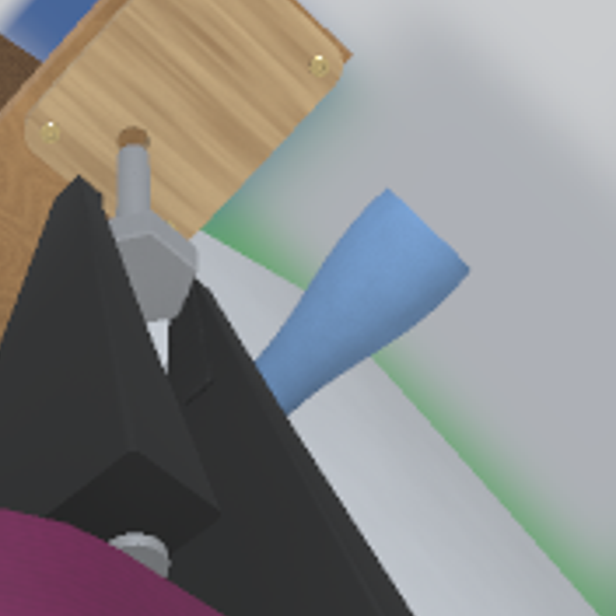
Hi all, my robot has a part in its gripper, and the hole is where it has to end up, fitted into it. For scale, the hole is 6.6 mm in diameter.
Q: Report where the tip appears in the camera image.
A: (133,158)
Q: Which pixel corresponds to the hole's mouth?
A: (133,143)
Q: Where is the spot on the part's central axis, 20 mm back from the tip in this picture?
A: (133,216)
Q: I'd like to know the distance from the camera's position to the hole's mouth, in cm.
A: 19.1 cm
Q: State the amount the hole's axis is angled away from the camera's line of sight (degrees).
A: 16.9
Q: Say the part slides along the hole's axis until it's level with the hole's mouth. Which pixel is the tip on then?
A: (128,144)
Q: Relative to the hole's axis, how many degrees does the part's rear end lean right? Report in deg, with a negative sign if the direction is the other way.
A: -9.9
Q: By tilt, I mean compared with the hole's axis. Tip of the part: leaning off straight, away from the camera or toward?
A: Toward
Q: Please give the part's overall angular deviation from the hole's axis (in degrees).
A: 15.4
